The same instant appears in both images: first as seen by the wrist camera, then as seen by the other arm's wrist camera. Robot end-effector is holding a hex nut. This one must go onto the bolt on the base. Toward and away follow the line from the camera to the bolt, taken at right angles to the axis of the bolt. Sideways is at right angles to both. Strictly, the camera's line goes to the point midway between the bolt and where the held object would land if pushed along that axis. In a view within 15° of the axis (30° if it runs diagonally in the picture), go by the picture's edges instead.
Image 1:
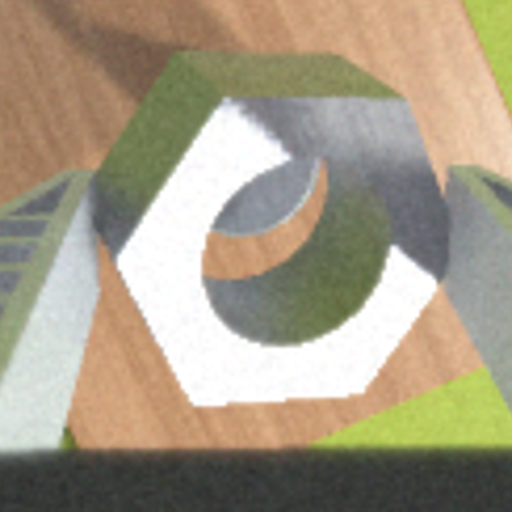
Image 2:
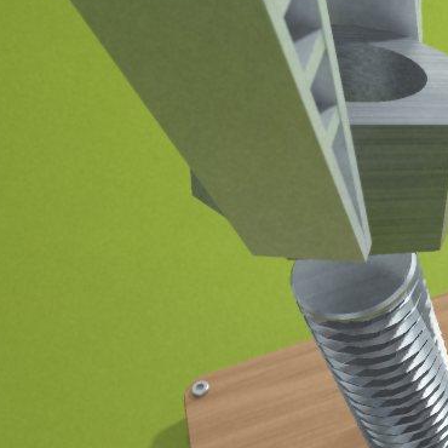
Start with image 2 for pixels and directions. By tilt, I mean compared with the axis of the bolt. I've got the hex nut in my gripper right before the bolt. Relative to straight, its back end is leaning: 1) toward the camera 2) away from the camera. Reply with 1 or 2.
2
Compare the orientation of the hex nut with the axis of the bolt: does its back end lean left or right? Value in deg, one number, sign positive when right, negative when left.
20
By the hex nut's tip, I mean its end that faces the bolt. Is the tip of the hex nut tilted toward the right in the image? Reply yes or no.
no
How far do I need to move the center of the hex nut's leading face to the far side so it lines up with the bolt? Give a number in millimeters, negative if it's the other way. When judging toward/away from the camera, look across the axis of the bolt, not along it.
1
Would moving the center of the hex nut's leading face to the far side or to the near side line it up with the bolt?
Far side
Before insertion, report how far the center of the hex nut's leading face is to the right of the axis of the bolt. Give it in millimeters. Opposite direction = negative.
2
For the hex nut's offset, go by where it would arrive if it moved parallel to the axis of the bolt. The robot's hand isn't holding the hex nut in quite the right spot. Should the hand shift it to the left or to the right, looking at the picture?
It should shift it to the left.
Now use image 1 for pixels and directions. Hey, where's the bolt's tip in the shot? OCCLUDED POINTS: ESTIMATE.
(240, 159)
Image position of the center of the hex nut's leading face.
(241, 194)
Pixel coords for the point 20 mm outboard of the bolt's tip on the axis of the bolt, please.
(241, 176)
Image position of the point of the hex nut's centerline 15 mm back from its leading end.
(281, 238)
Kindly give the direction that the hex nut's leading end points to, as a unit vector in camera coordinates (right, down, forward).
[-0.29, -0.38, 0.88]
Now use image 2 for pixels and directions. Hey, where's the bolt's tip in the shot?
(351, 265)
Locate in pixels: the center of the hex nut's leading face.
(338, 192)
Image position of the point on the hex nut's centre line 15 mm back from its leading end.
(342, 103)
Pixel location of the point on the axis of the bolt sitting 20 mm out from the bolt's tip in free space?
(319, 184)
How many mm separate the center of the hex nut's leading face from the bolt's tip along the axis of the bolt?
18 mm
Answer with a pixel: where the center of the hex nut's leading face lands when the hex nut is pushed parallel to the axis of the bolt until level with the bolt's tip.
(366, 265)
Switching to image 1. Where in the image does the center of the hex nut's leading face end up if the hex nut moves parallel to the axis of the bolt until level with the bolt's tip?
(240, 177)
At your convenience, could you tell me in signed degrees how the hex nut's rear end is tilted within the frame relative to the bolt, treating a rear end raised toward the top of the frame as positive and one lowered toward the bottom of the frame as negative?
-13°
